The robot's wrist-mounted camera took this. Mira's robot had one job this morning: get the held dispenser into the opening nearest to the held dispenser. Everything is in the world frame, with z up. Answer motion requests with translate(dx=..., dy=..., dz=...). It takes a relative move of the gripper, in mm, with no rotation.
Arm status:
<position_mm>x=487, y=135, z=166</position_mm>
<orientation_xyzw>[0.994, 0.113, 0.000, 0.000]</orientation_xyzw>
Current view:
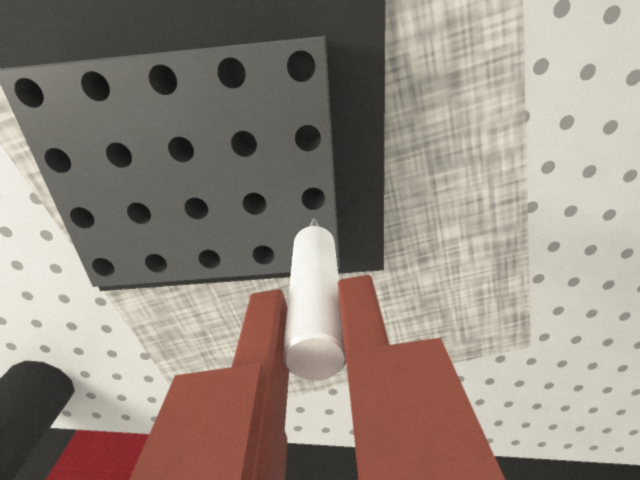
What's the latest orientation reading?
[0.994, 0.113, 0.000, 0.000]
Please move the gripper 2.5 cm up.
translate(dx=0, dy=0, dz=25)
